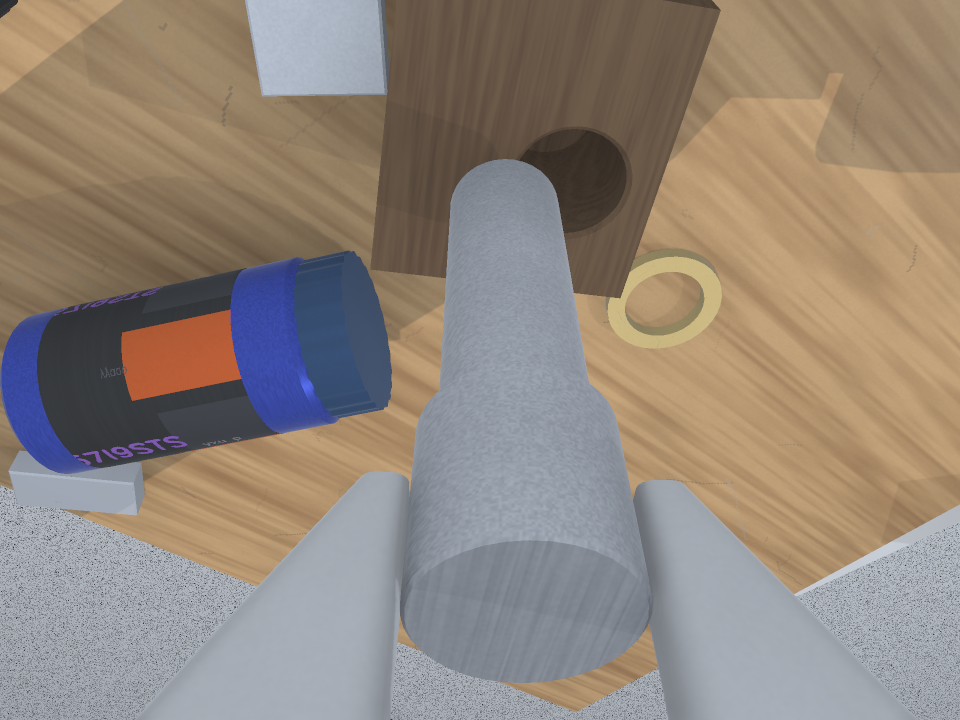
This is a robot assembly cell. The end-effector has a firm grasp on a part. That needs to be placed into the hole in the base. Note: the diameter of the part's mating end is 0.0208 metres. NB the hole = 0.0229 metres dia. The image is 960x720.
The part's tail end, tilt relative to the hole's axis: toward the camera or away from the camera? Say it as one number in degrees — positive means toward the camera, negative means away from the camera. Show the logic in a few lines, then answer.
Tip at (504, 209)
50 mm back along its center line: (513, 375)
If it were straight, that would be at (527, 384)
The difference has a component of 11.5 px toward the camera
At about 5.19 px/mm, that's 11.5 / 5.19 = 2.2 mm
Its tail end leans asin(2.2 / 50) = 3° that way, so its tip points away from the camera
Answer: 3
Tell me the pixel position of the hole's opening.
(570, 185)
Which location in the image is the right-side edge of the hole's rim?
(627, 172)
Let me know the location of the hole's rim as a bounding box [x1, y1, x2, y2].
[512, 131, 627, 235]
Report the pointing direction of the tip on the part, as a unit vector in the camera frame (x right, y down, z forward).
[0.00, -0.62, 0.79]
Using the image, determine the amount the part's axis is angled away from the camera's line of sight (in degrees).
28°
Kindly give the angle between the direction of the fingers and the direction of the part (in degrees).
0°
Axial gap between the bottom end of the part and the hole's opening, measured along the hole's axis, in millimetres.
7.0 mm
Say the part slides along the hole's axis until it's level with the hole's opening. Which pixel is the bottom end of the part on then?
(501, 192)
